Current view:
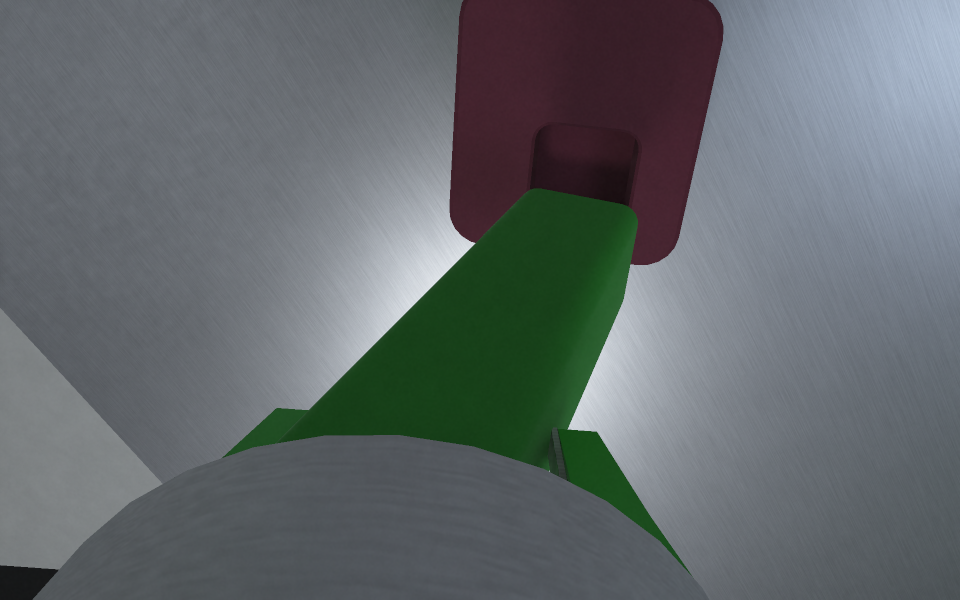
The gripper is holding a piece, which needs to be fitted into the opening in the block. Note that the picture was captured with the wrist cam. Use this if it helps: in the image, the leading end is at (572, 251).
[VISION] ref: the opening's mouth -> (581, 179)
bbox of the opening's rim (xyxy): [526, 123, 641, 232]
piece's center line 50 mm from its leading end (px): (509, 346)
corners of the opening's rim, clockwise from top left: (536, 123), (641, 134), (624, 232), (526, 219)
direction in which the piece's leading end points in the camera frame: [0.36, -0.43, 0.83]
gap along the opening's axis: 42.8 mm
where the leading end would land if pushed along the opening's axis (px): (579, 195)
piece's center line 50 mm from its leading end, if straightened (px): (559, 355)
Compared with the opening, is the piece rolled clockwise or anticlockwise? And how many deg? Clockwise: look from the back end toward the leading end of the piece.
0°
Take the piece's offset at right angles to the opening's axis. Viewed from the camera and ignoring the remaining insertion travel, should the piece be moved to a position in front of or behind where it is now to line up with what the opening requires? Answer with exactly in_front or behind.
in_front
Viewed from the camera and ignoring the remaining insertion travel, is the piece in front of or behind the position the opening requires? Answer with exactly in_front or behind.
behind
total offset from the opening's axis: 5.2 mm
